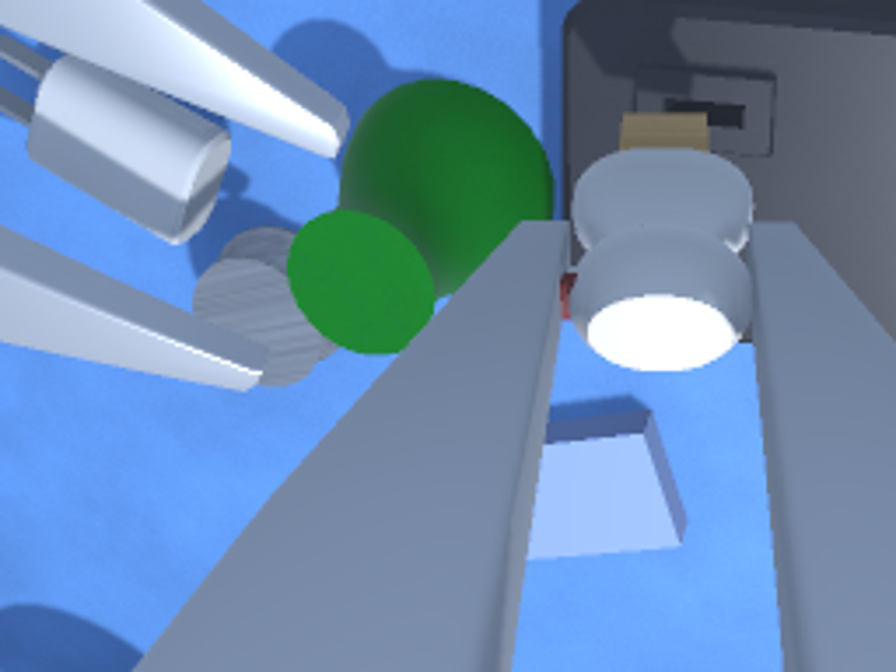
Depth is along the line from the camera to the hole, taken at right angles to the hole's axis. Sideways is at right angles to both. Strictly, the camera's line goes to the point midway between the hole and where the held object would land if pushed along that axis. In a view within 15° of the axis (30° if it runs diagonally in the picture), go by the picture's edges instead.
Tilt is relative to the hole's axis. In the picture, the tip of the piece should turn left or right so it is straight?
right

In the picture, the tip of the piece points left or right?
left

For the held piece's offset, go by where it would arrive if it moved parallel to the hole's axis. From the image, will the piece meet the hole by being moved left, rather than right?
No
